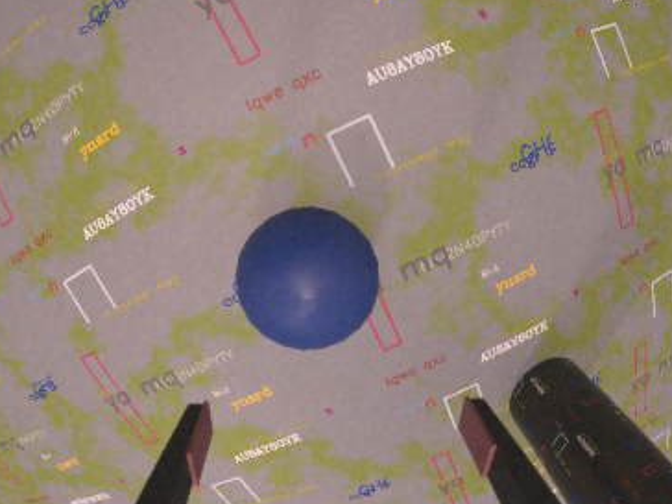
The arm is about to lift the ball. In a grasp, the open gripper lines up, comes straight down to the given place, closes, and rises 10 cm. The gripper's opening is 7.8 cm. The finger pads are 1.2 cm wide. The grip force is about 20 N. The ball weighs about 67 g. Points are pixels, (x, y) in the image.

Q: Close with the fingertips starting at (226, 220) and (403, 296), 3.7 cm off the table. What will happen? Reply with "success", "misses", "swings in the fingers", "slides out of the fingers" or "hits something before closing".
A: success
